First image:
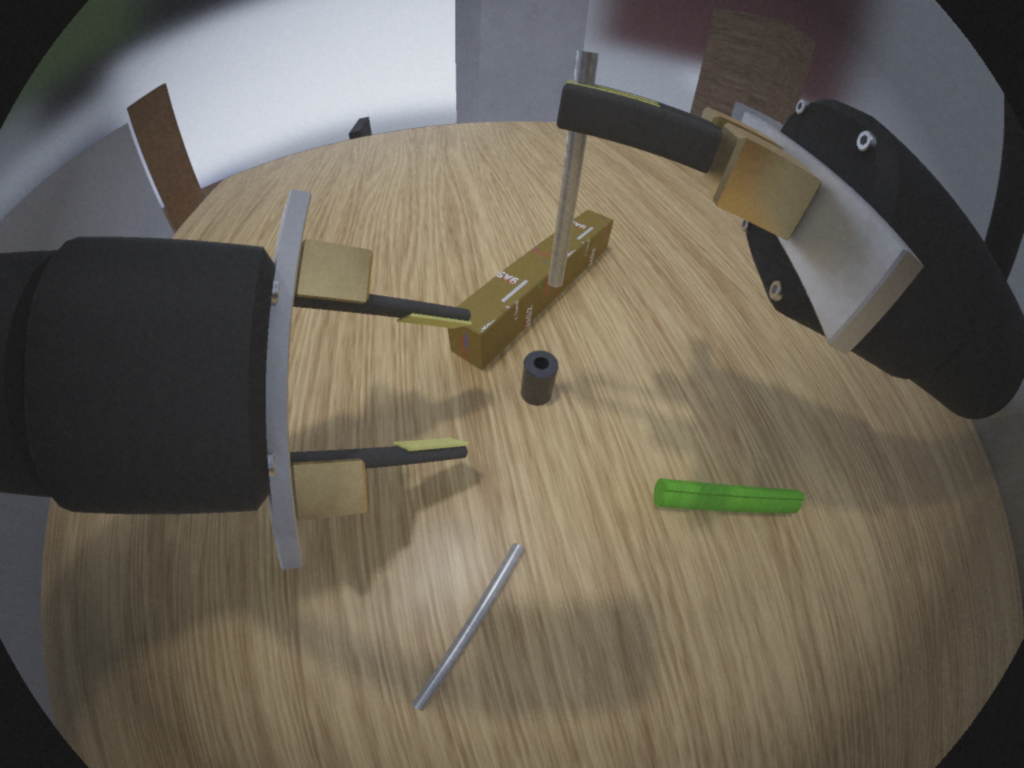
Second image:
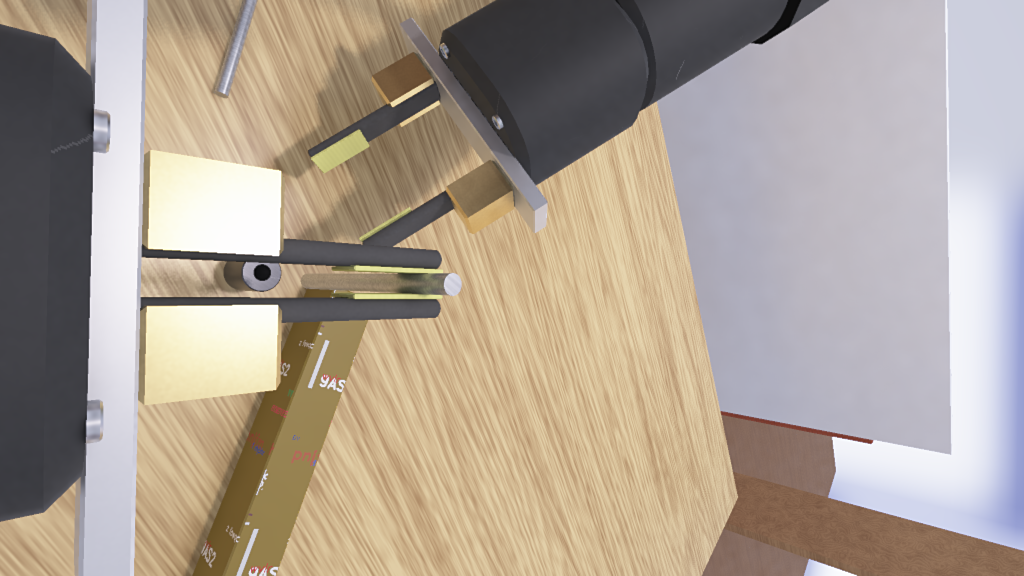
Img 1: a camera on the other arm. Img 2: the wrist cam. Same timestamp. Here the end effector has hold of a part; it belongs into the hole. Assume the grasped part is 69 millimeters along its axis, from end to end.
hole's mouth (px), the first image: (541, 363)
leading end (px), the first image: (555, 282)
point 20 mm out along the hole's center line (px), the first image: (547, 327)
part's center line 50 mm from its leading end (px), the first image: (578, 124)
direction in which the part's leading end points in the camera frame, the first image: [-0.04, 0.57, 0.82]
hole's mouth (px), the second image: (262, 272)
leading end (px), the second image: (308, 280)
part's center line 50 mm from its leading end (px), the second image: (401, 283)
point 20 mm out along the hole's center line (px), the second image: (284, 272)
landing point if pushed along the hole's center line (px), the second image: (262, 279)
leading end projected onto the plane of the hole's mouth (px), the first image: (542, 358)

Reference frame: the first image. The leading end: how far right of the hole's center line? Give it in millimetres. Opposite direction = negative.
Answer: 0

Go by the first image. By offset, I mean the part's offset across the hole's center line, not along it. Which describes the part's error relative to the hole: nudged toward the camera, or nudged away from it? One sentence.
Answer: It's nudged away from the camera.

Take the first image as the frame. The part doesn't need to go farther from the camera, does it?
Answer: No, it doesn't.
